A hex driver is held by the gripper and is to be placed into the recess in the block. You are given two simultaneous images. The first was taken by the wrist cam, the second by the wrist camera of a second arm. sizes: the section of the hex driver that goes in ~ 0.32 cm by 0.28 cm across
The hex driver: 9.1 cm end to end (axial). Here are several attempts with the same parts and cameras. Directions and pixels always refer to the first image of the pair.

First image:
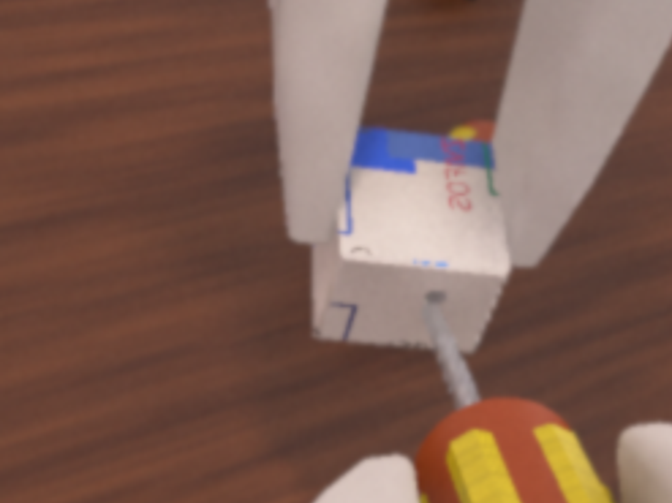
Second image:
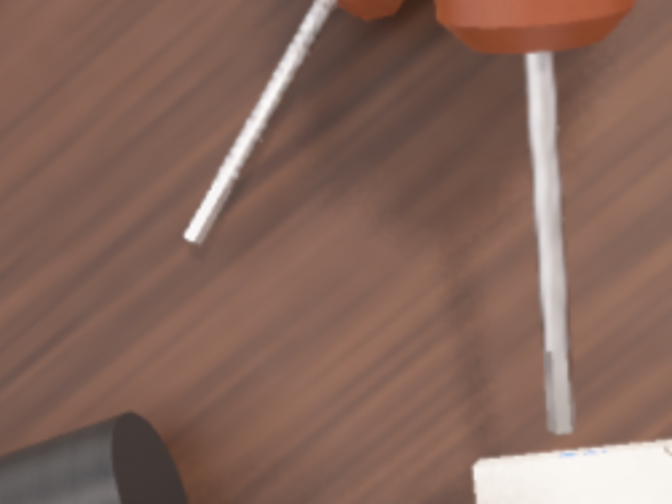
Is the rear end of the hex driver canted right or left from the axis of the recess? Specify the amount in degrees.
Right, 7°

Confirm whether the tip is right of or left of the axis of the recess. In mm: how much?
Left, 1 mm

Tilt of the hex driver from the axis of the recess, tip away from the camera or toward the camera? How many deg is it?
Away, 27°
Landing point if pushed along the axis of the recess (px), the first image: [429, 297]

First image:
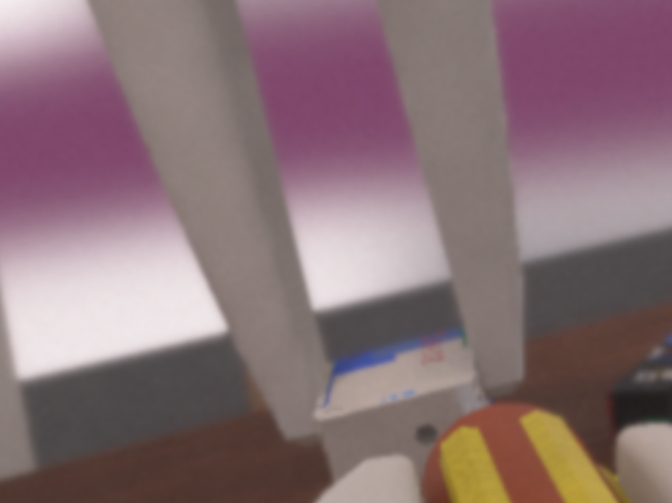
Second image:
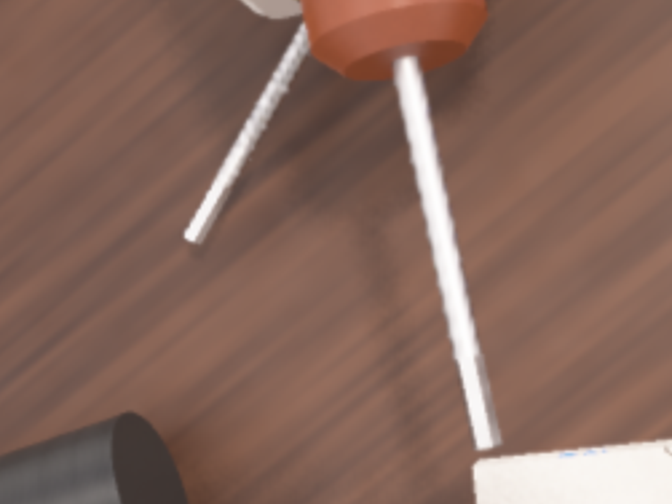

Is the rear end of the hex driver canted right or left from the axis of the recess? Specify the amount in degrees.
Right, 5°

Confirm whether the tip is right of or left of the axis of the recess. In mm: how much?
Right, 6 mm

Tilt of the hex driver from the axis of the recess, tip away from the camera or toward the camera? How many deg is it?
Away, 6°
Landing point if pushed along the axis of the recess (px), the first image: [465, 389]

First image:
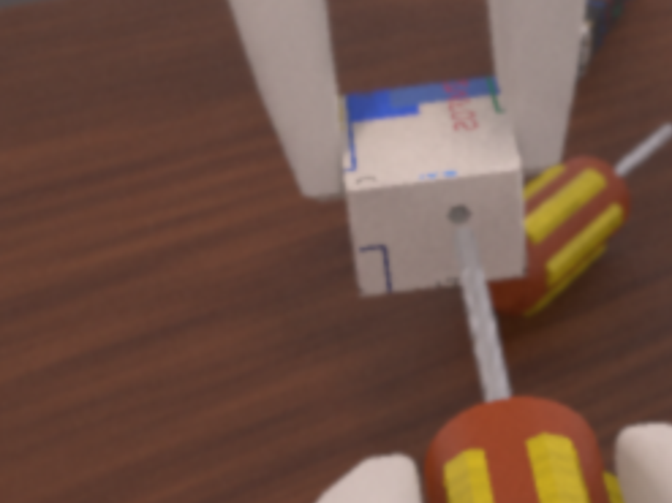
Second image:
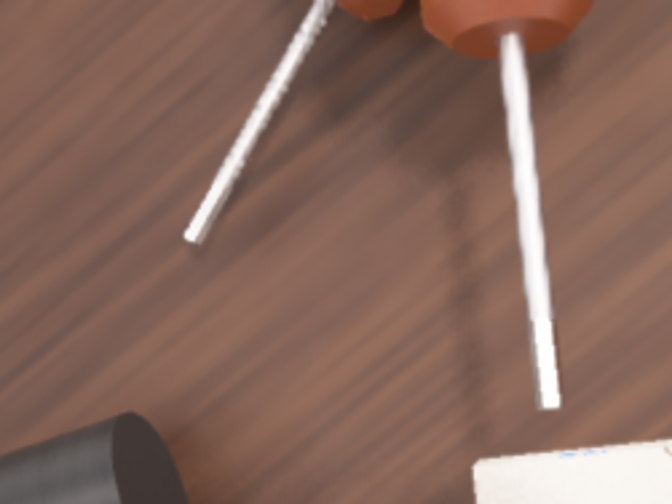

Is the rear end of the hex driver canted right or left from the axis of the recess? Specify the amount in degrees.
0°

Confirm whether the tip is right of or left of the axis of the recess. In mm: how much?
0 mm

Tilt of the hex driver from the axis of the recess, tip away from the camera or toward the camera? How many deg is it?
0°
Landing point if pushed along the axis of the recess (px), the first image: [459, 215]

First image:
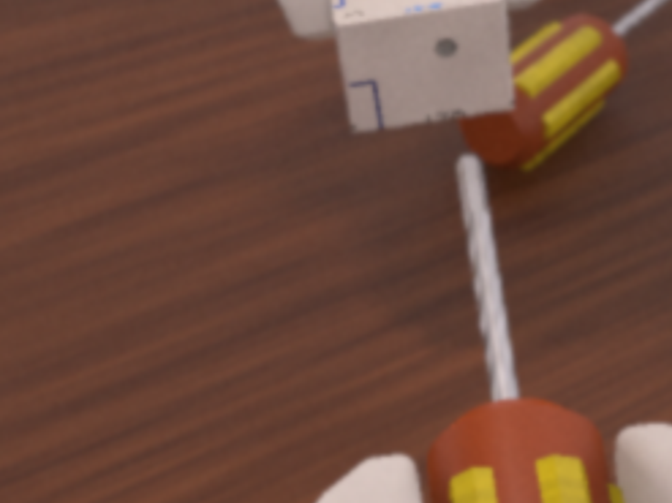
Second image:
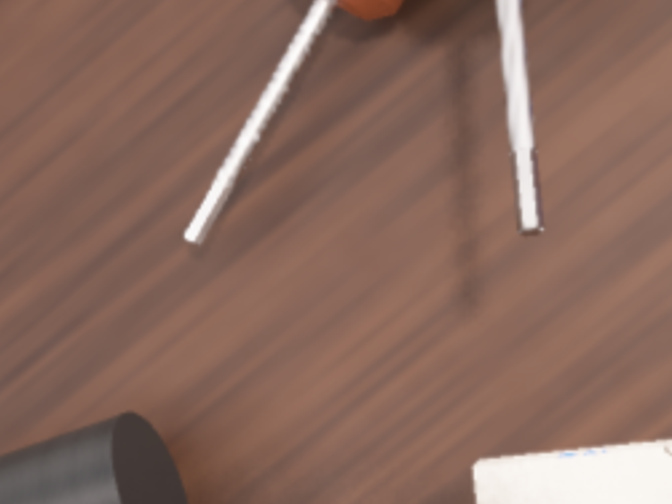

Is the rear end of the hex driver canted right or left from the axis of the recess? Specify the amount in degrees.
Left, 2°

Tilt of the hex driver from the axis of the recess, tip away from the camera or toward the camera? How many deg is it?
Toward, 11°
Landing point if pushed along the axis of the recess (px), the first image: [447, 63]

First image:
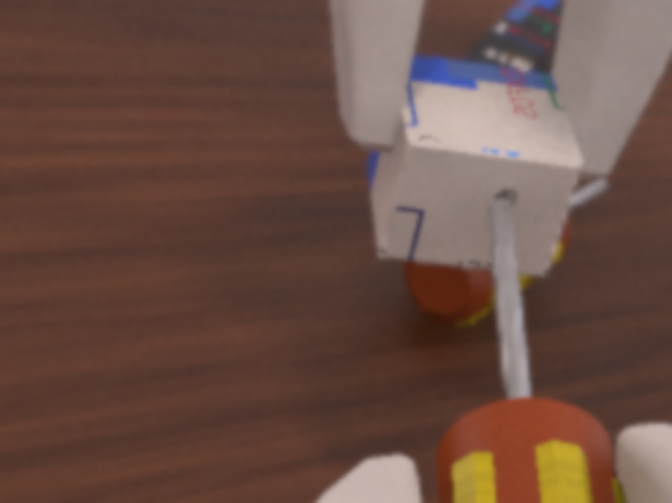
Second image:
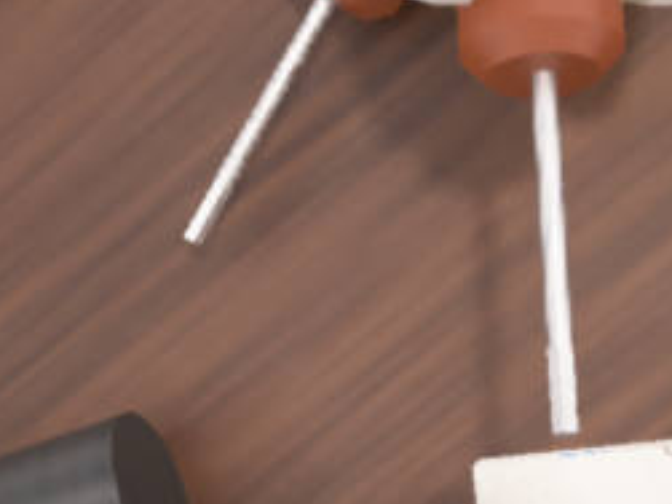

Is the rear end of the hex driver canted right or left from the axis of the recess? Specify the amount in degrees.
Left, 5°

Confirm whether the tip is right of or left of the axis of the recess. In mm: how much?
Left, 1 mm

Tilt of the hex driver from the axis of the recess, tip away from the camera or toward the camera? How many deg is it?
Toward, 4°
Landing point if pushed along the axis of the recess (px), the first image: [496, 198]

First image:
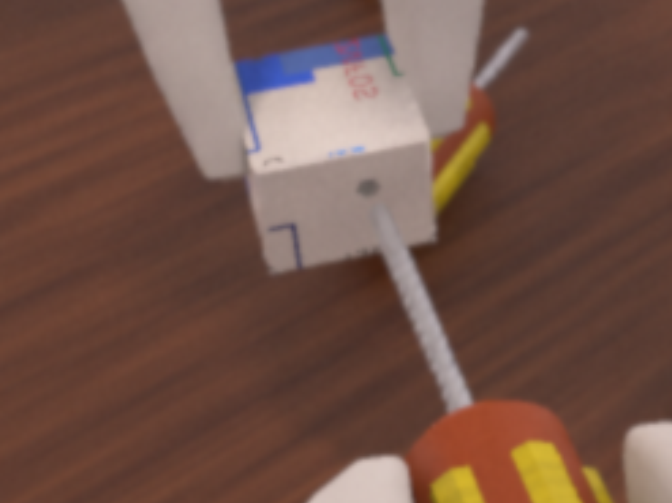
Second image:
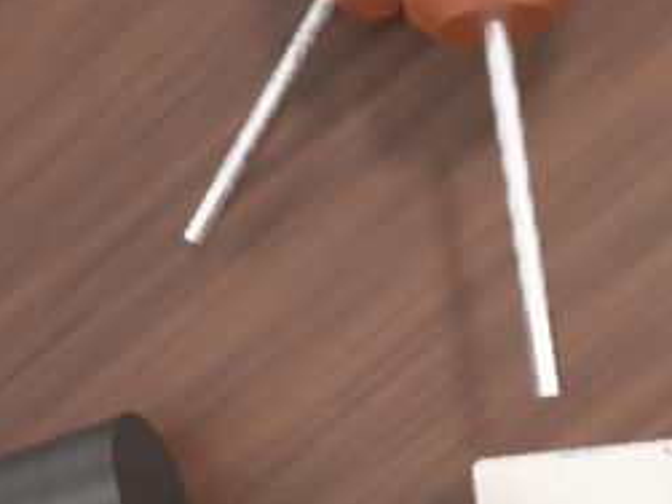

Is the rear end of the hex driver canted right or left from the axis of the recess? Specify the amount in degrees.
Right, 2°

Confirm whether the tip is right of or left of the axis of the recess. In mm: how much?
0 mm
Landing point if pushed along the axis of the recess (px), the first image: [368, 182]
